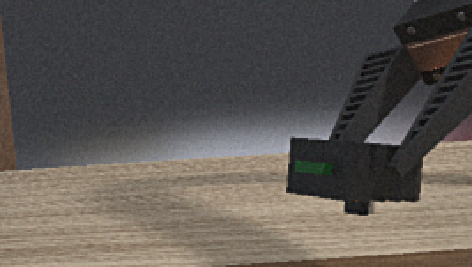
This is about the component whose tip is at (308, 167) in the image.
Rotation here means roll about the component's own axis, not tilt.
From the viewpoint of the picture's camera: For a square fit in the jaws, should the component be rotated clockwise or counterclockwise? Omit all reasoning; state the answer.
Counterclockwise

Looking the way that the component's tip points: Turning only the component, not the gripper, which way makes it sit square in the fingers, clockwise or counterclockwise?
Clockwise

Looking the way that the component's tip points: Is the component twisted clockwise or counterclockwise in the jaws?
Counterclockwise
